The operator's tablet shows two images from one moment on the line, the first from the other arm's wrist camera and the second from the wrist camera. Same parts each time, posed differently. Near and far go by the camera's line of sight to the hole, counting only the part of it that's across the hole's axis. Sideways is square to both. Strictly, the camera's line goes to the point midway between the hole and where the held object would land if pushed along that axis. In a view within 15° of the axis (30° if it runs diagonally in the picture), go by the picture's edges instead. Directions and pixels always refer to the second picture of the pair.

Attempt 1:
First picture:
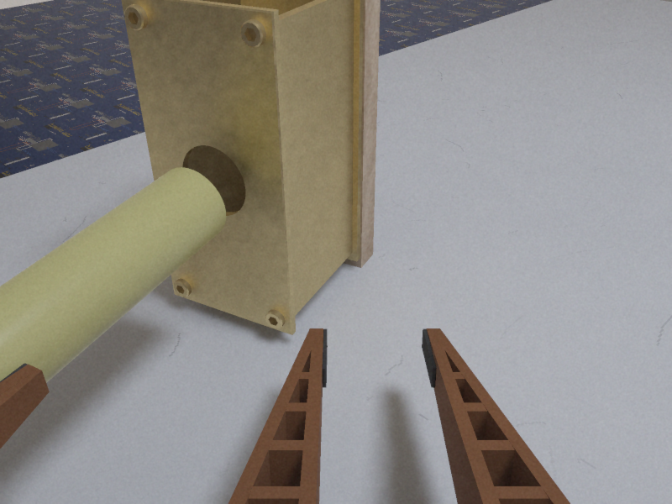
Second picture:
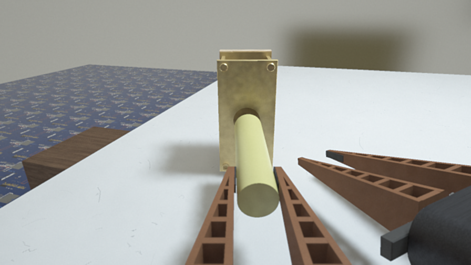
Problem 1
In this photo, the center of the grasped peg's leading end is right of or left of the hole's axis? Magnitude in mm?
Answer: Right, 0.5 mm
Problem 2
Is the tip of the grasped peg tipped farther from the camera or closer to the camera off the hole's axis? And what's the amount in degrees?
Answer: Closer, 1.9°
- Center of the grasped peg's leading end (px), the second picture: [247, 126]
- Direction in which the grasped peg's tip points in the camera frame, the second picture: [-0.02, -0.41, 0.91]

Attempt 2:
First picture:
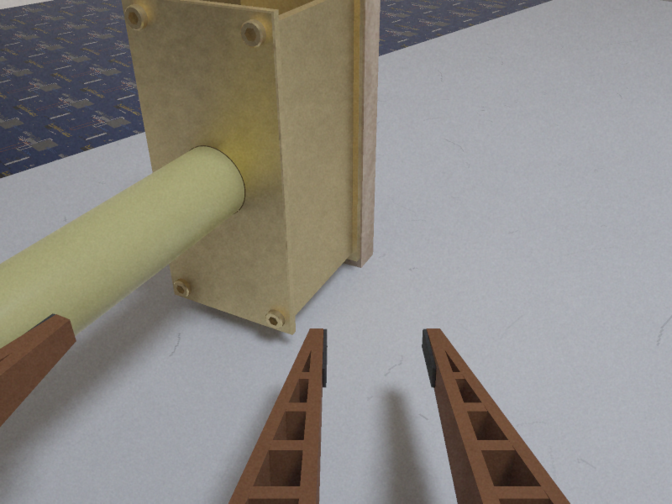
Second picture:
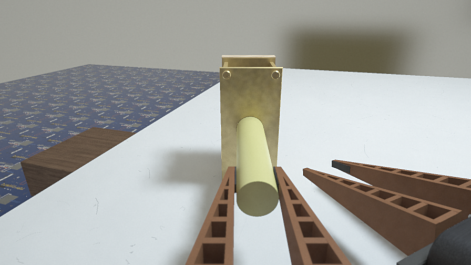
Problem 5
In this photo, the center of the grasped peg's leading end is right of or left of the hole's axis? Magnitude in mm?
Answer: 0.0 mm
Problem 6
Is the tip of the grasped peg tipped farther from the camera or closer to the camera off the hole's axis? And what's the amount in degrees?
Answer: 0.0°
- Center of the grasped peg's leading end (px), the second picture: [249, 129]
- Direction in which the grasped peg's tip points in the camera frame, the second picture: [0.00, -0.38, 0.92]

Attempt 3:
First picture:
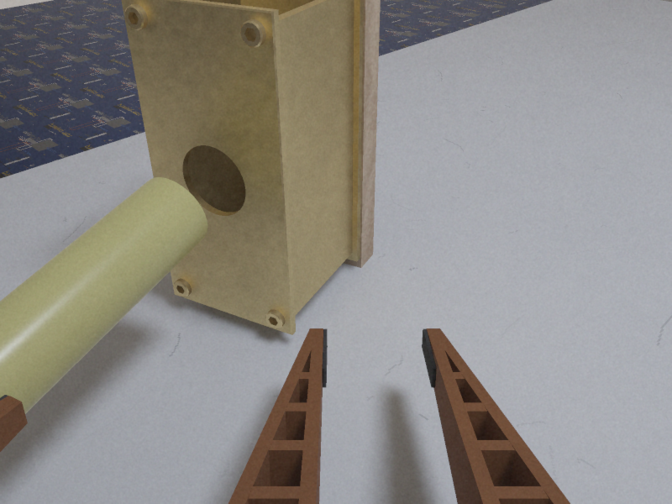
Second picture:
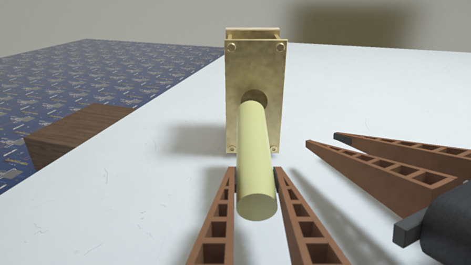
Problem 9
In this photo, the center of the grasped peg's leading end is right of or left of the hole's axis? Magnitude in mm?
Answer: Left, 3.9 mm
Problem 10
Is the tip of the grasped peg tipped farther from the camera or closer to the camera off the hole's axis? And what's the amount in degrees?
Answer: Closer, 7.7°
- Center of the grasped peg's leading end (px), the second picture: [250, 112]
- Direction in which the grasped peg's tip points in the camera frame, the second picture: [0.00, -0.57, 0.82]

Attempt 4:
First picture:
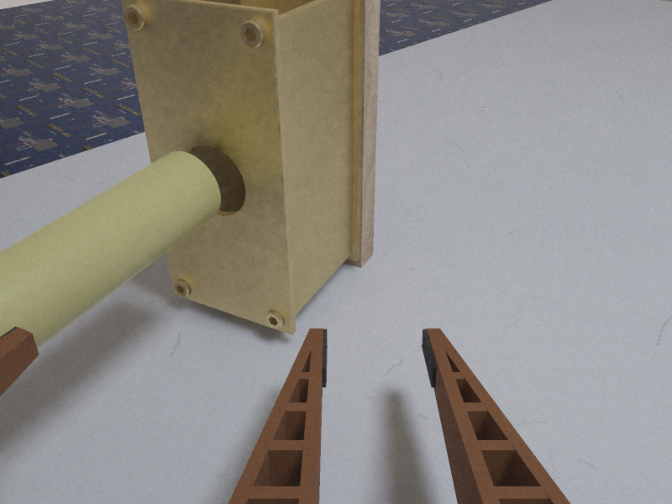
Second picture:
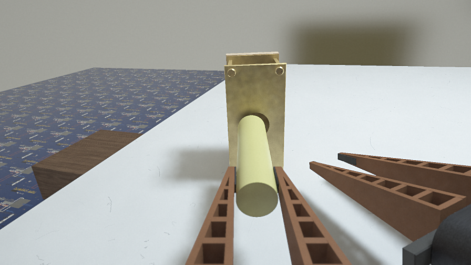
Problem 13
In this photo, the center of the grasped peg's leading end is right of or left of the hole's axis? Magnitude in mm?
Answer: Left, 4.1 mm
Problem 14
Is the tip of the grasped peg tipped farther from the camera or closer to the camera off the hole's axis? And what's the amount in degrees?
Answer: Closer, 0.5°
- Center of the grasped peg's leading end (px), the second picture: [251, 128]
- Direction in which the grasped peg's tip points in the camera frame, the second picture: [0.01, -0.40, 0.92]

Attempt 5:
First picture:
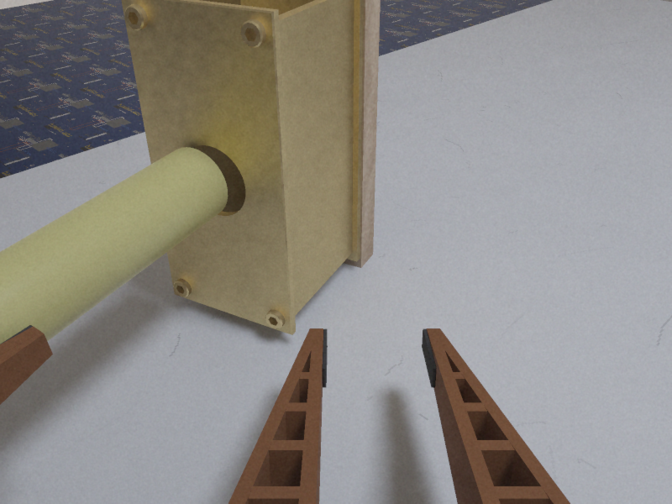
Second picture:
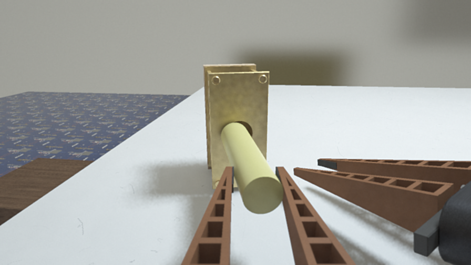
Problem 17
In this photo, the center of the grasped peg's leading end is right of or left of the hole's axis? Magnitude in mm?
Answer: Left, 4.4 mm
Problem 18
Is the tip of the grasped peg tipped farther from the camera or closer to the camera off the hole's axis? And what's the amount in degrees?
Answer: 0.0°
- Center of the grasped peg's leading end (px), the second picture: [234, 135]
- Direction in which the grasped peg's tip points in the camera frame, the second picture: [-0.16, -0.31, 0.94]

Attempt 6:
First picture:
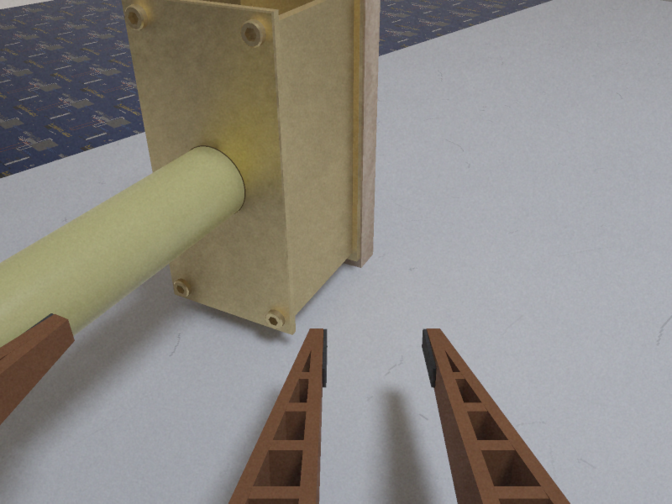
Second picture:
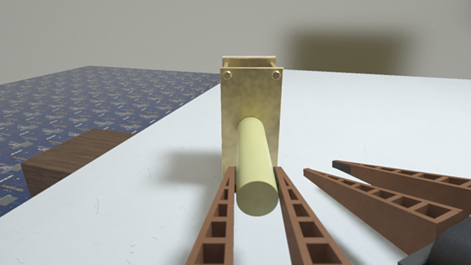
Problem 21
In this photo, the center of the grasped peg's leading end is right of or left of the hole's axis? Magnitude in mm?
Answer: Right, 0.1 mm
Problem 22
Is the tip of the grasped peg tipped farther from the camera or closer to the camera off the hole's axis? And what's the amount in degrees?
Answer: 0.0°
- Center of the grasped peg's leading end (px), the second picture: [250, 129]
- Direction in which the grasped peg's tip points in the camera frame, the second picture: [0.01, -0.38, 0.93]
